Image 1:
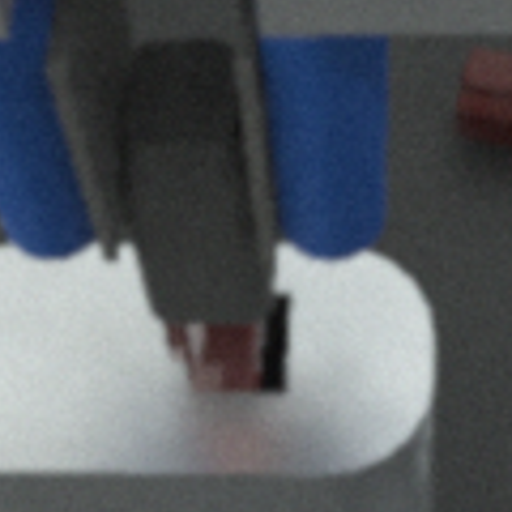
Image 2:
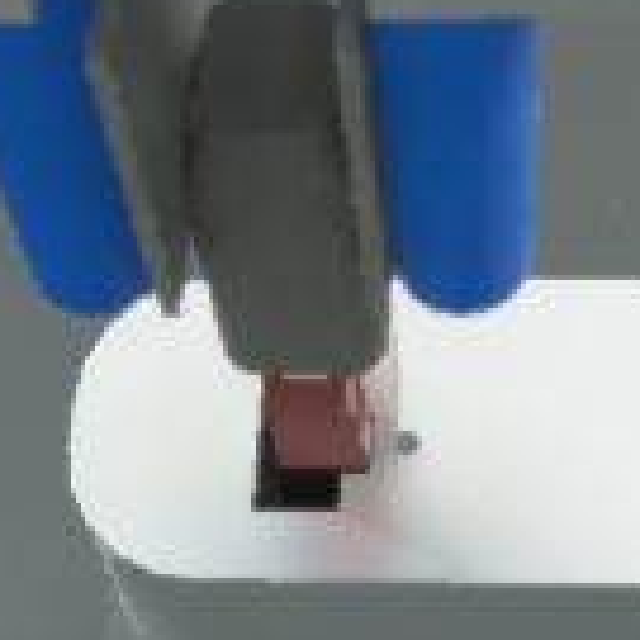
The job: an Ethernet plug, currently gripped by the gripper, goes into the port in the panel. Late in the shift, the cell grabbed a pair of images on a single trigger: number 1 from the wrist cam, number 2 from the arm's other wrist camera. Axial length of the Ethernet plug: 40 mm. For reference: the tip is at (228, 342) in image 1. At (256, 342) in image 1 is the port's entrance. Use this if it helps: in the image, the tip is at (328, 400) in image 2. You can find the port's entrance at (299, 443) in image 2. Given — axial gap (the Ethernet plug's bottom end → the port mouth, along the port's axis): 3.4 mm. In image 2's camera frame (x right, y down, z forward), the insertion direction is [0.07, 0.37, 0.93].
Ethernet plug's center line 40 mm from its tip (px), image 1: (183, 93)
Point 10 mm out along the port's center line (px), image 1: (248, 291)
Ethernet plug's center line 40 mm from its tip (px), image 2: (268, 67)
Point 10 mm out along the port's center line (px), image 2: (286, 378)
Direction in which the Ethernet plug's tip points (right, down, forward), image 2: [0.07, 0.37, 0.93]
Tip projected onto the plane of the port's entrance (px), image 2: (332, 422)
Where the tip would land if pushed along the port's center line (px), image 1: (231, 358)
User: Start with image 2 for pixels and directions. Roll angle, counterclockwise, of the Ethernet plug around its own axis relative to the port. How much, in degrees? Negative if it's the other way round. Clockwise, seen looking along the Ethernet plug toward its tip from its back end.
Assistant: 0
